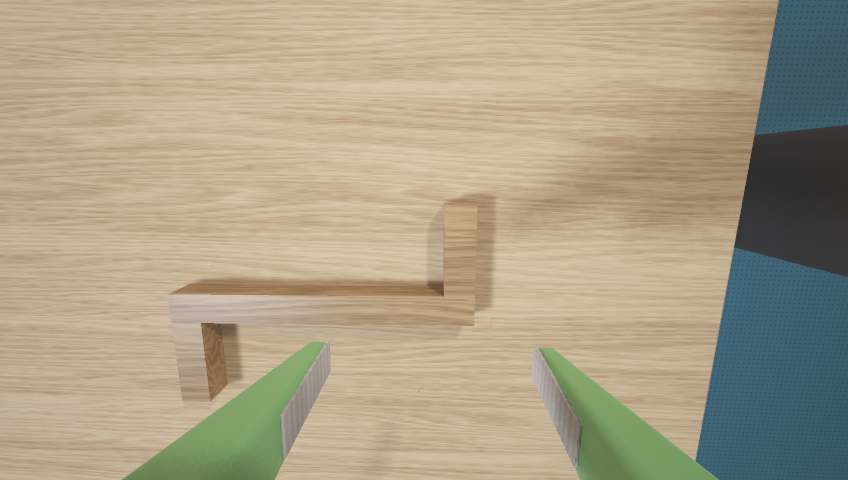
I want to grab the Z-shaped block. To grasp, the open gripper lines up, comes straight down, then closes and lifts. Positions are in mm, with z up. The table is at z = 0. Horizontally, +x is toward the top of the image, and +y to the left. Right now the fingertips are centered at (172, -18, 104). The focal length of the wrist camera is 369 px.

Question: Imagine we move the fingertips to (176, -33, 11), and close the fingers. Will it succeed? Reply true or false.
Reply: true

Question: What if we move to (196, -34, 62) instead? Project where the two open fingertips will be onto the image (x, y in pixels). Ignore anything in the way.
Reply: (398, 245) and (550, 248)

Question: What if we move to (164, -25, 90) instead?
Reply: (365, 357) and (542, 362)

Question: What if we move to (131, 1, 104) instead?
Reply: (275, 472) and (462, 479)

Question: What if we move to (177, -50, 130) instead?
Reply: (442, 393) and (717, 401)

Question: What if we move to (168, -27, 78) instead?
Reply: (375, 330) and (539, 334)

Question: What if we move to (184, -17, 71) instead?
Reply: (350, 282) and (508, 286)

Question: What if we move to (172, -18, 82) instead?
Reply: (348, 324) and (516, 328)

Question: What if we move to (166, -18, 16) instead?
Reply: (377, 283) and (488, 286)
